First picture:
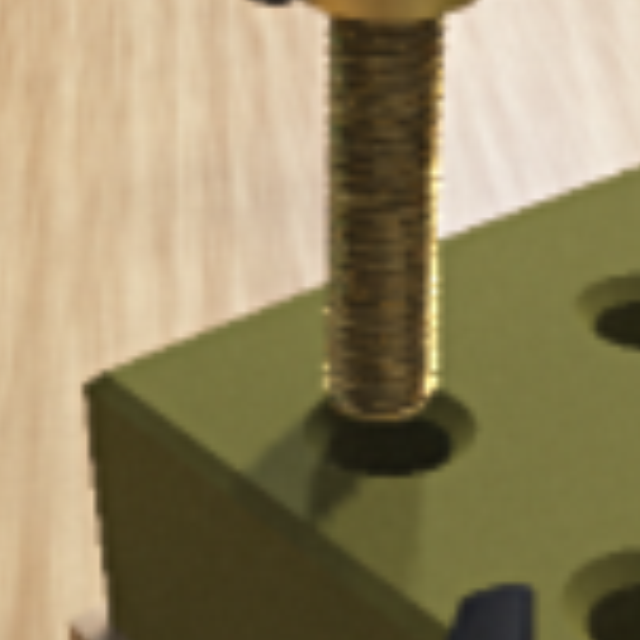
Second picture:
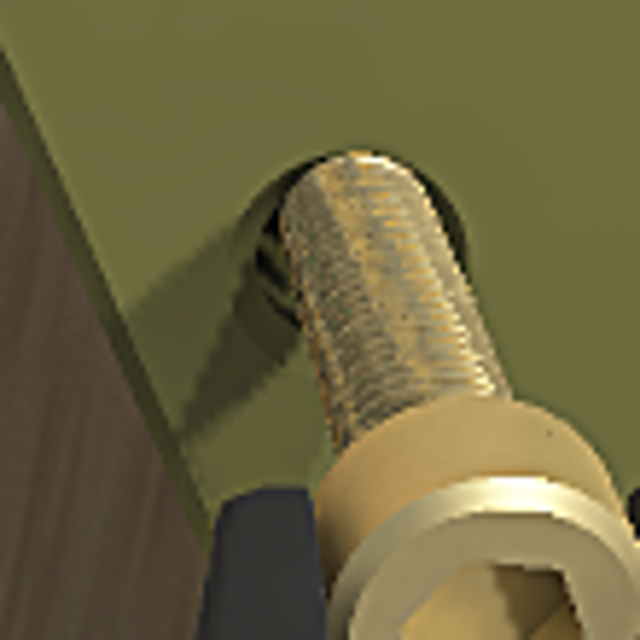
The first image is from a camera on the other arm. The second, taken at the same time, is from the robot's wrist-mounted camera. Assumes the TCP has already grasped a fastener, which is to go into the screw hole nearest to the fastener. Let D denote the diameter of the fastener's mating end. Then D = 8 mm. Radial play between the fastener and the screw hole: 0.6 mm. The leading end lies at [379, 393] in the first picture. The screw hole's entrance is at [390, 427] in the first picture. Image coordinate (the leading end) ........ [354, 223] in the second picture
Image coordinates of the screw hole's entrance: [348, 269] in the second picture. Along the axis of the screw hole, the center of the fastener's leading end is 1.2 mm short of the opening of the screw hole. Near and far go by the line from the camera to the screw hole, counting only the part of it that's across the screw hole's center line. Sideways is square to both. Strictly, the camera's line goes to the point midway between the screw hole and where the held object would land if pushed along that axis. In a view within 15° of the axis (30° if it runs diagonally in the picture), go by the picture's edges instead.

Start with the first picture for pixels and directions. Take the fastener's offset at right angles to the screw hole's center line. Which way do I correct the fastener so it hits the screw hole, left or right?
right

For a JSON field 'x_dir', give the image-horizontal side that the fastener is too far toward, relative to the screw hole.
left

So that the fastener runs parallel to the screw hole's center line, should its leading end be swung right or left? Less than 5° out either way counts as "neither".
neither

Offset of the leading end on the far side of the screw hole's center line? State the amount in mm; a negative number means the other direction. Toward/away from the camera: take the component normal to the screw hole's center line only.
2.8

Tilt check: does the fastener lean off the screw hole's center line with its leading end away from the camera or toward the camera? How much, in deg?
away, 2°

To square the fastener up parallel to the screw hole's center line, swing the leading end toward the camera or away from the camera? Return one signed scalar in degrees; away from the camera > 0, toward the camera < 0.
-2

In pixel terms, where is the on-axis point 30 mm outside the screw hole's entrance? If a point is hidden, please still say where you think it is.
[393, 44]

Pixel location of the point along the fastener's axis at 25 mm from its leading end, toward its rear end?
[384, 86]

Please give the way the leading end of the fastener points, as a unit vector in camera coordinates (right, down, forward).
[-0.06, 0.75, 0.65]

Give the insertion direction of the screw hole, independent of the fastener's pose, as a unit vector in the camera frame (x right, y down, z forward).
[-0.05, 0.78, 0.63]

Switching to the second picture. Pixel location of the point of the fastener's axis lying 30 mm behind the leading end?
[452, 509]

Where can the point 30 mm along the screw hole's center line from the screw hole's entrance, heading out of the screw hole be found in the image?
[443, 537]

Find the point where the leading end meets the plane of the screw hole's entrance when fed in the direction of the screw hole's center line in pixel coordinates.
[351, 216]

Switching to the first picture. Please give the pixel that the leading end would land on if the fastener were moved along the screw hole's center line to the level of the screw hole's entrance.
[379, 406]
